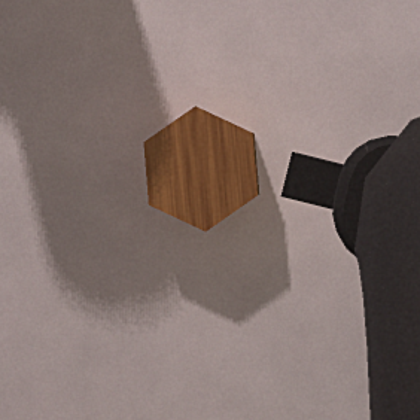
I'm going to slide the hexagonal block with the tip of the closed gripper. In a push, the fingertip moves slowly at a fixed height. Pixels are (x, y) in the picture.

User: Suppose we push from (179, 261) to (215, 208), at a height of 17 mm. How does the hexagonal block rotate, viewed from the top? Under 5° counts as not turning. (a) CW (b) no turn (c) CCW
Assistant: c

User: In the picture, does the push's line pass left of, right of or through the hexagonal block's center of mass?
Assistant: Right of it

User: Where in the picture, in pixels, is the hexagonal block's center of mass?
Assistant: (202, 168)

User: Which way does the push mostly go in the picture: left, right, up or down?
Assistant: up
